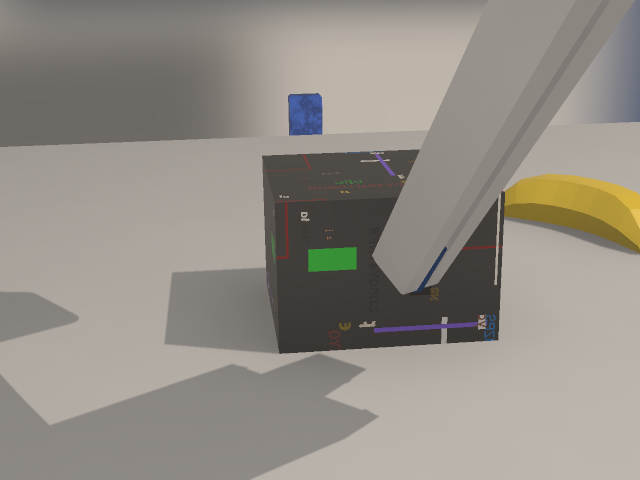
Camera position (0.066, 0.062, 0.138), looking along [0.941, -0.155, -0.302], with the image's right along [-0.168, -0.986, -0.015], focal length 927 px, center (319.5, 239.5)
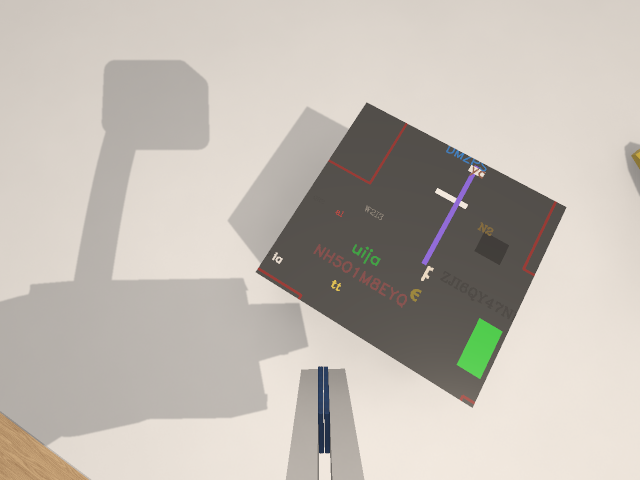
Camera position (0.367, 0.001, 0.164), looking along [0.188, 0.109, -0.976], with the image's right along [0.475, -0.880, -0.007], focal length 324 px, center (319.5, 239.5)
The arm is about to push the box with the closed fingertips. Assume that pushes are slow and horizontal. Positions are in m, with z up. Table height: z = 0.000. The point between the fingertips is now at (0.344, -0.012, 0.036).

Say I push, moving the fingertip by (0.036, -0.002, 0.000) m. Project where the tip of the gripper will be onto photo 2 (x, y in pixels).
(372, 300)

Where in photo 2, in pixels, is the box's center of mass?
(395, 253)

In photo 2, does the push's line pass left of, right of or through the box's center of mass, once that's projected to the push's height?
Through it

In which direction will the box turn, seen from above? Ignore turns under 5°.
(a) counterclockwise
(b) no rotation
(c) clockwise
b

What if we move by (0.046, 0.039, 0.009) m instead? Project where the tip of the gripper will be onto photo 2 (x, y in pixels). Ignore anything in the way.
(289, 223)

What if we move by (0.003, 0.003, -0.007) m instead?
(320, 369)
